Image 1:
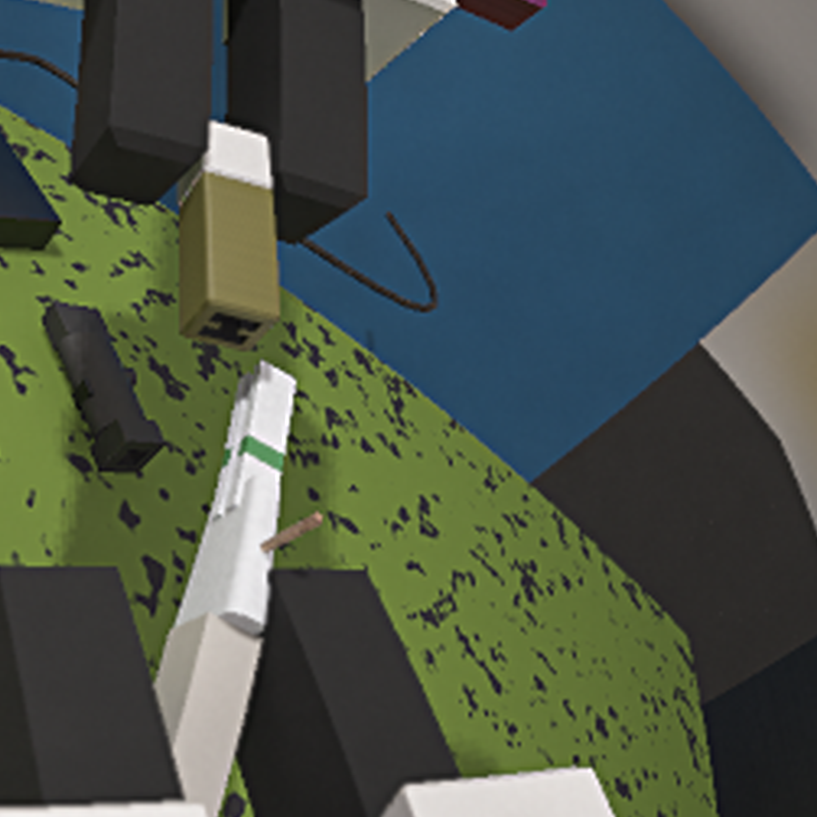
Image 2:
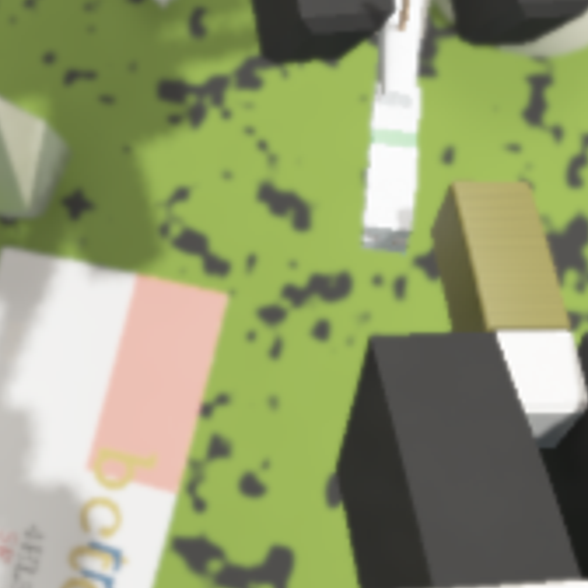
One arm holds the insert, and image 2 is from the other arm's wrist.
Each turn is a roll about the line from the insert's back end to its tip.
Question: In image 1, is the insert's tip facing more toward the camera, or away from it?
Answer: away
